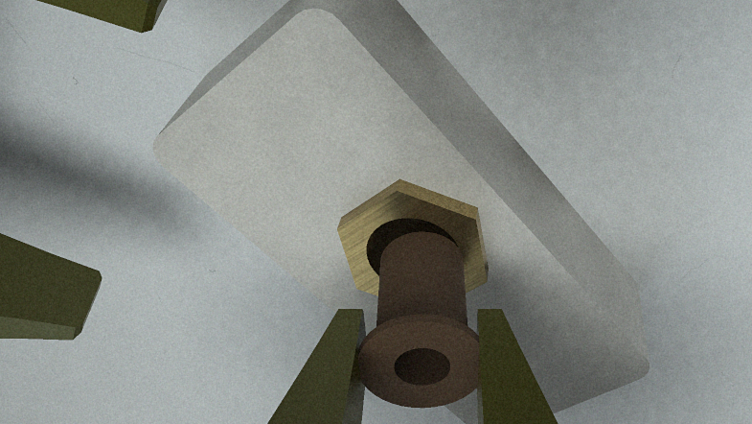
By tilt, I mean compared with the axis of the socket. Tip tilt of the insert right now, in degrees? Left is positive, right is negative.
+8°
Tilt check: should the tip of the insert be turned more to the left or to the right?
right
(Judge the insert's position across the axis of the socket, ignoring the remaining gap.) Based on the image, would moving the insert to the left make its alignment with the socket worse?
No
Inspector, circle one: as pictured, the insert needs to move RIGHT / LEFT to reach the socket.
Left
